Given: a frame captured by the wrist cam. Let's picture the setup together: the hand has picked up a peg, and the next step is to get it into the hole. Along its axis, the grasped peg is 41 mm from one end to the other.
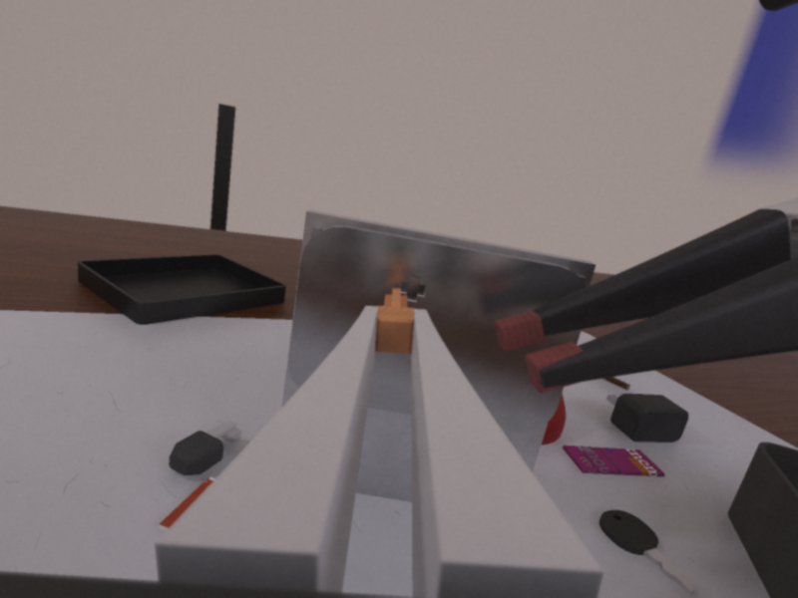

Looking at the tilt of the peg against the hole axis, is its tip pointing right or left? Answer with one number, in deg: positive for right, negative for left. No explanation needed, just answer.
0

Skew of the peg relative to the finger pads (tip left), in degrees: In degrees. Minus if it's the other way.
0

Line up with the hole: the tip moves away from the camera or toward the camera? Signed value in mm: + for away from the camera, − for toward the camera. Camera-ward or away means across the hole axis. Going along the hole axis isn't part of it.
-3.0
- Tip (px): (395, 298)
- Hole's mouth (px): (413, 288)
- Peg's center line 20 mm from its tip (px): (395, 314)
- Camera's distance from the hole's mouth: 18.8 cm
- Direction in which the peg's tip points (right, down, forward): [0.01, -0.28, 0.96]
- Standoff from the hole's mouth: 3.8 mm
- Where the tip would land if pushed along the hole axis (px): (396, 296)
